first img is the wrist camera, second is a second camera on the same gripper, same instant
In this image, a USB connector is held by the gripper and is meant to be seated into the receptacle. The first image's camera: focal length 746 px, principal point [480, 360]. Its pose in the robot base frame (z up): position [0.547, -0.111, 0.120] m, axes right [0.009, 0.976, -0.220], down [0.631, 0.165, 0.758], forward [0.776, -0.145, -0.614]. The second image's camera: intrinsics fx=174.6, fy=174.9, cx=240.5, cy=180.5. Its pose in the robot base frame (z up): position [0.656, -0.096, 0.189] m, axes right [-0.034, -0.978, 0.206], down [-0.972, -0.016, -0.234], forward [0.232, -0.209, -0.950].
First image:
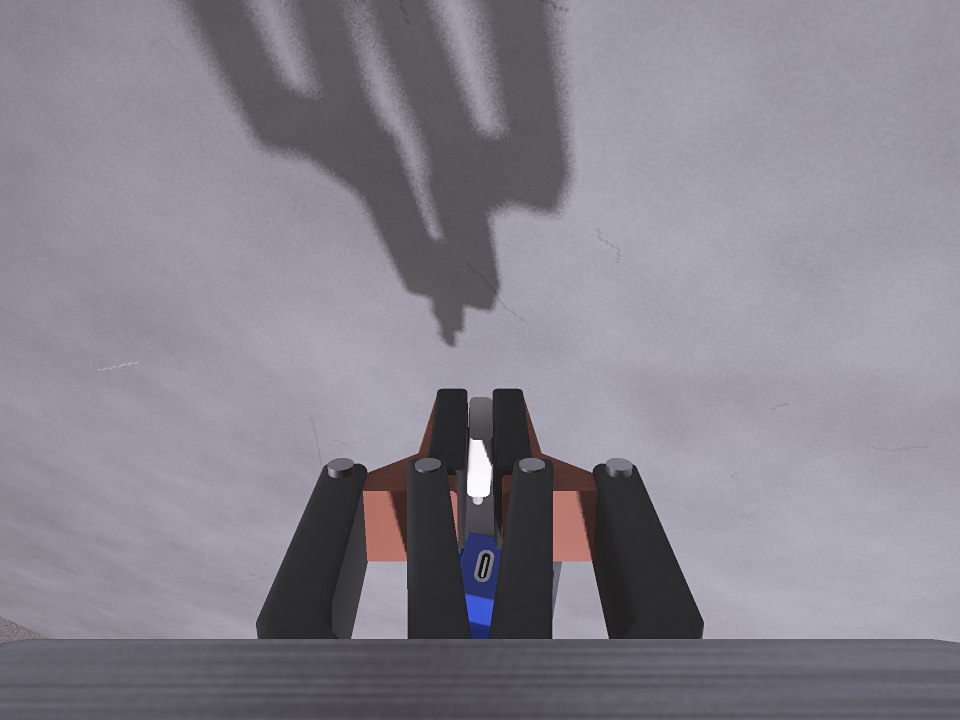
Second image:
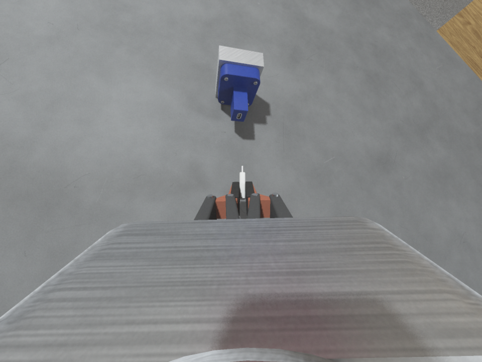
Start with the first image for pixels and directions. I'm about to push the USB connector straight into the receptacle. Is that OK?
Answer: No. Twist the USB connector 12.7 deg clockwise, as seen from its tail end. Move the USB connector 1 mm right and 7 mm away from the camera. Then slide it straight in.

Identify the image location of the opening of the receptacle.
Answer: [484, 565]

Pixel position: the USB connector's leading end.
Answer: [477, 489]

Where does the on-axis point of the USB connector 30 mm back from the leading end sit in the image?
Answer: [481, 420]

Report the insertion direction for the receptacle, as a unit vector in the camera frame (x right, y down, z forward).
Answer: [0.01, 0.63, 0.78]

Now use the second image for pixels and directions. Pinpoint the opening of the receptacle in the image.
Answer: [239, 116]

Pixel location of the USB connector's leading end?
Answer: [242, 166]

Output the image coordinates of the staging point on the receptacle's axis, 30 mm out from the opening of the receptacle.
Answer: [240, 141]

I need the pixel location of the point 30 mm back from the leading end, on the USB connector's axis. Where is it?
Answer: [242, 197]

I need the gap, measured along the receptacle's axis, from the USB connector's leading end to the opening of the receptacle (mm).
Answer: 60 mm

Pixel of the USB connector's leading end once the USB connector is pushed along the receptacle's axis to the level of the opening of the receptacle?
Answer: [240, 112]

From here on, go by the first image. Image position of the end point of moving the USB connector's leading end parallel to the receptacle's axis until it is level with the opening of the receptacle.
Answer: [479, 586]
